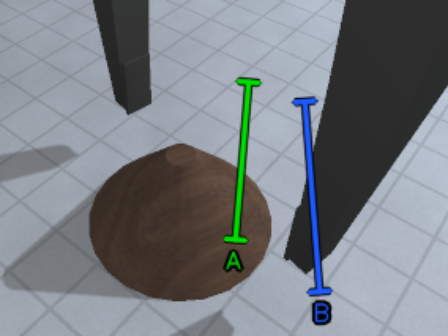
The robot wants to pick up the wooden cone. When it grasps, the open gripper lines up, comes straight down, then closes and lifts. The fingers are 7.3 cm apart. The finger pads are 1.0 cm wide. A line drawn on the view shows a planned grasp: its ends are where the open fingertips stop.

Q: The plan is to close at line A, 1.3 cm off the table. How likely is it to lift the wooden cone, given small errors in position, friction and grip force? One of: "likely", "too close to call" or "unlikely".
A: unlikely
